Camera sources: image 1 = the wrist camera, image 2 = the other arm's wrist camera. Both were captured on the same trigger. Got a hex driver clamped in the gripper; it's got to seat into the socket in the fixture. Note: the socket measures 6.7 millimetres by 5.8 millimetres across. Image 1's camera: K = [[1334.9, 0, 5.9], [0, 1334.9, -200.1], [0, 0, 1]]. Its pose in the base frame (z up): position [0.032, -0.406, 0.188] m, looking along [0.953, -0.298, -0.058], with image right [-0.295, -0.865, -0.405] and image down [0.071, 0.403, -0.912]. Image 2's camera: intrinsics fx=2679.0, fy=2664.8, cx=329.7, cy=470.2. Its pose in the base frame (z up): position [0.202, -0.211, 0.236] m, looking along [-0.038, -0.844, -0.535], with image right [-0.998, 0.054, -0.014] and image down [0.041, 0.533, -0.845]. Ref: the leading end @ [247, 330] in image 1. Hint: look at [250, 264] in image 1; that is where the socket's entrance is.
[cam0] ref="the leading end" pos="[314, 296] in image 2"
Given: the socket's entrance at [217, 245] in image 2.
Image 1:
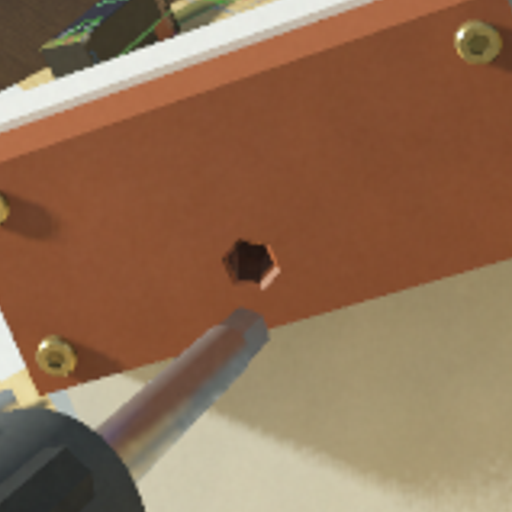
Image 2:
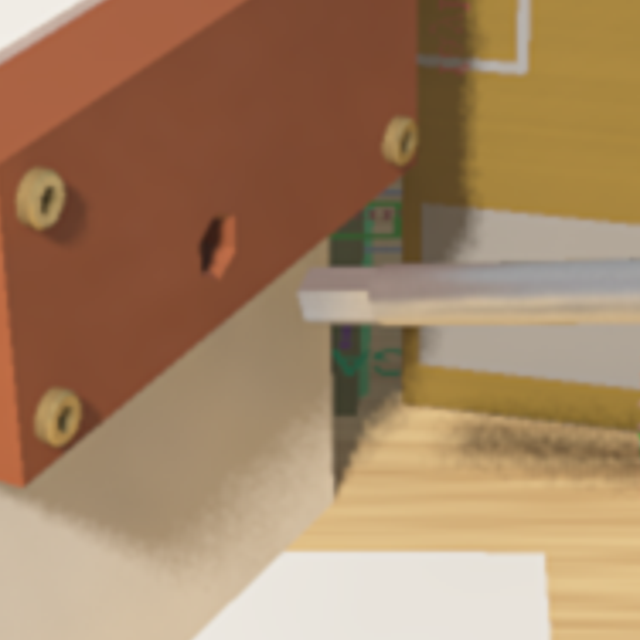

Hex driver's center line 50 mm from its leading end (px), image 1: [104, 466]
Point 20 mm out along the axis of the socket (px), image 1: [244, 343]
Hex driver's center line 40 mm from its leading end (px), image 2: [631, 291]
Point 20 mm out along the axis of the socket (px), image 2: [383, 287]
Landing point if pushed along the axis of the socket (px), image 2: [213, 270]
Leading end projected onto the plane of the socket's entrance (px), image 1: [251, 282]

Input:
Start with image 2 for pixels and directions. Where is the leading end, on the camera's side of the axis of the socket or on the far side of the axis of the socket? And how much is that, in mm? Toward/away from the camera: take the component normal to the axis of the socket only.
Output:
Far side, 0.5 mm

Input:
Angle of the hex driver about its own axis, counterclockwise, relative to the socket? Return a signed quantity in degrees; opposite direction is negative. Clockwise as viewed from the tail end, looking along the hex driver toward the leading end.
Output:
-2

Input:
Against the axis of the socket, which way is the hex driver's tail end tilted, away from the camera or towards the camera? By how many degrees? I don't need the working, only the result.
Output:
Towards, 16°

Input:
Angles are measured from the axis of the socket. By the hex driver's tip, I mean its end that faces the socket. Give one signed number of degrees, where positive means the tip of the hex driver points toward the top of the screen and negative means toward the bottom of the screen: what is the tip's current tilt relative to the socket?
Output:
-12

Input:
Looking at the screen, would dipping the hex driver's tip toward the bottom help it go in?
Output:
No
